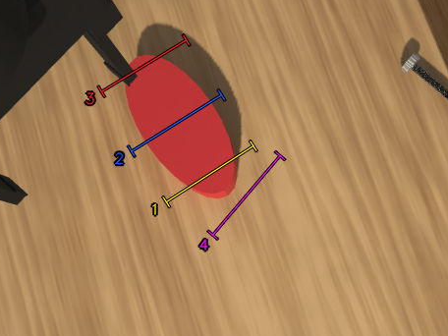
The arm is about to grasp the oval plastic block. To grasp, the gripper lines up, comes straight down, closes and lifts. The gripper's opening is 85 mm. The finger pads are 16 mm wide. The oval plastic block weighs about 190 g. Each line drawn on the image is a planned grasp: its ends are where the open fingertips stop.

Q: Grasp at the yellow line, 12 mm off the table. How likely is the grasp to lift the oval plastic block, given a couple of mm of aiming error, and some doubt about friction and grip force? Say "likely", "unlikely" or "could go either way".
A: likely
